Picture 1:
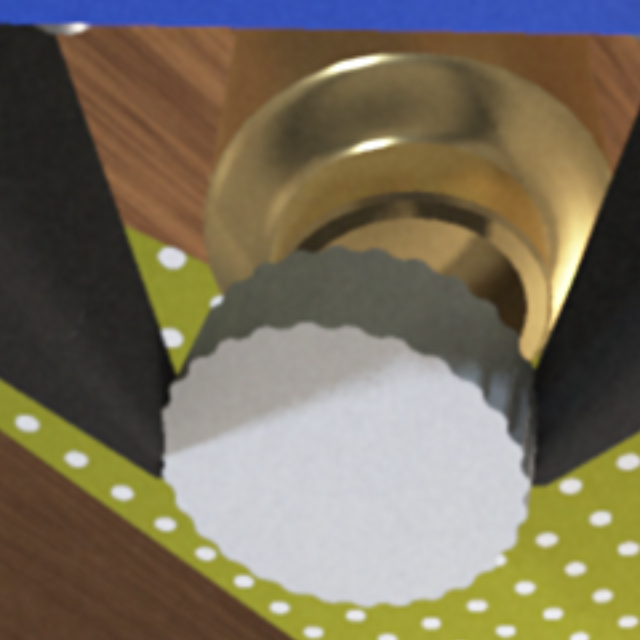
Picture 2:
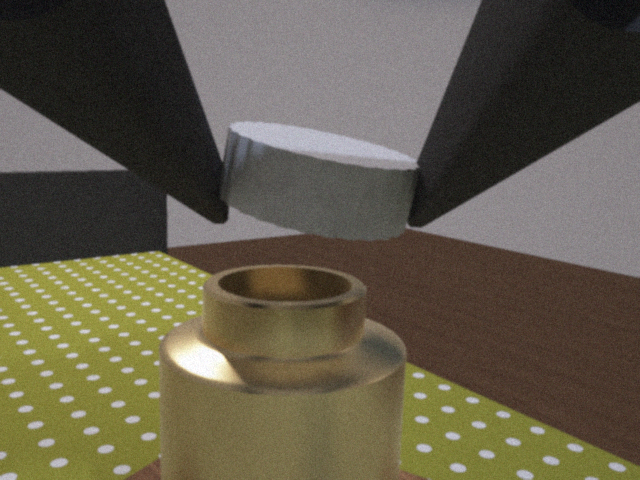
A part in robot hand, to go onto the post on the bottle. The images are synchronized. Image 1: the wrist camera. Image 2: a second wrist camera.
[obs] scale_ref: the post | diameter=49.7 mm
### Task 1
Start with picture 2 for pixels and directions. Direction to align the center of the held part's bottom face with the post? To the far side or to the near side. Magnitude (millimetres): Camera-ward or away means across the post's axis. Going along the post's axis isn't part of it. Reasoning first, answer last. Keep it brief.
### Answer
Picture 2: leading end at (312, 207), post at (285, 282)
Picture 1: leading end at (363, 399), post at (409, 315)
Let g be the gap along the axis, d the offset away from picture 2's camera, and s the offset to the right in picture 2
s ≈ 7.4 mm
In picture 2 it looks 22.0 mm out along the axis: 0.97 g + 0.26 d - 0.01 s = 22.0
In picture 1 it looks 12.9 mm out along the axis: 0.66 g + 0.75 d - 0.02 s = 12.9
Solving: g = 23.7 mm, d = -3.4 mm
Answer: far side, 3.4 mm
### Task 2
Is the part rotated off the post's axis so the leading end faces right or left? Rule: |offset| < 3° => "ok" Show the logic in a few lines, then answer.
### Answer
Leading end at (312, 207)
10 mm back along its center line: (319, 174)
If it were straight, that would be at (313, 173)
The difference has a component of 5.7 px right
At about 3.46 px/mm, that's 5.7 / 3.46 = 1.6 mm
Its back end leans asin(1.6 / 10) = 9° that way, so its leading end points left
Answer: left
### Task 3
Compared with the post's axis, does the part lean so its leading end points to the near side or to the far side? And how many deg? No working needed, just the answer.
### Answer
far side, 6°
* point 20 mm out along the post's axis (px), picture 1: (409, 398)
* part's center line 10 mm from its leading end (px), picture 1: (351, 440)
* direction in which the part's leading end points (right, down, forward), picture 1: [0.20, -0.69, 0.70]
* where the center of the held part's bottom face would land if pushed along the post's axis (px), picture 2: (309, 286)
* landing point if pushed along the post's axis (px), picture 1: (366, 300)
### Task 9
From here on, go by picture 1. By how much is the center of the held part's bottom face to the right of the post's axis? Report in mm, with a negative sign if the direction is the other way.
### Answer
-7.4
